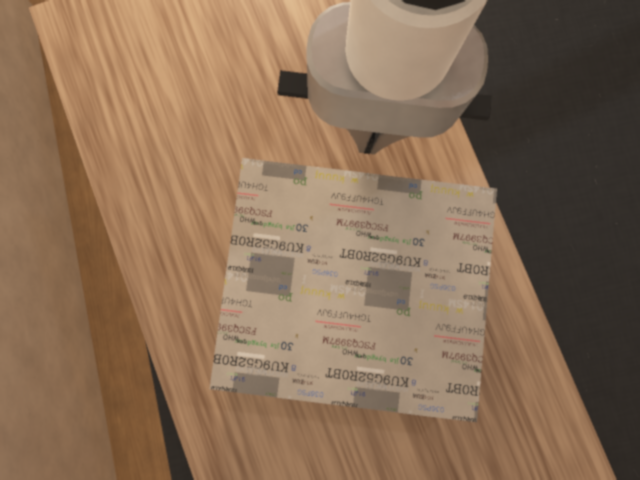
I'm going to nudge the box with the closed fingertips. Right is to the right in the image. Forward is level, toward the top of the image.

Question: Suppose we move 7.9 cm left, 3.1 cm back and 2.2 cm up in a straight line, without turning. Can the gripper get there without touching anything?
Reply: No.
